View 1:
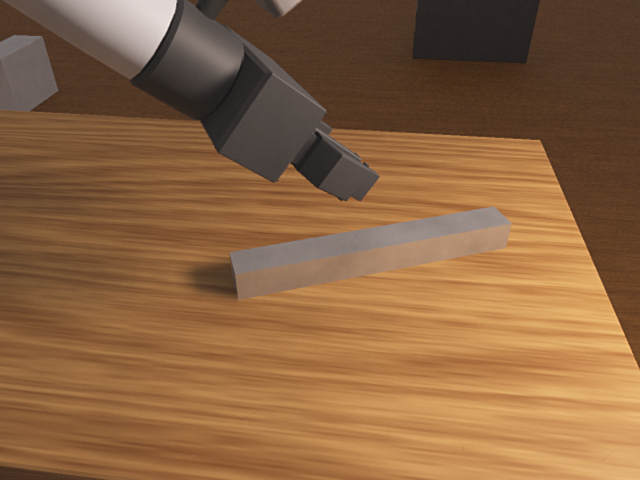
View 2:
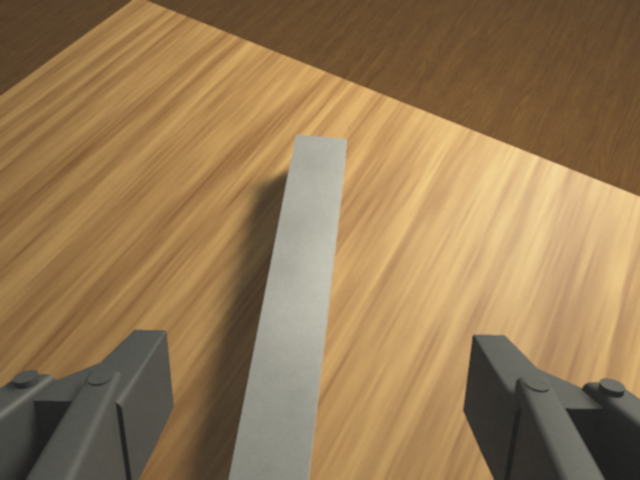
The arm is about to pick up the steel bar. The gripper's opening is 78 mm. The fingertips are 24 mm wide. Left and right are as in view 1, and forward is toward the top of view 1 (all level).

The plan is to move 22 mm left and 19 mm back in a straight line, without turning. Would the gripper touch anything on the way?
No.
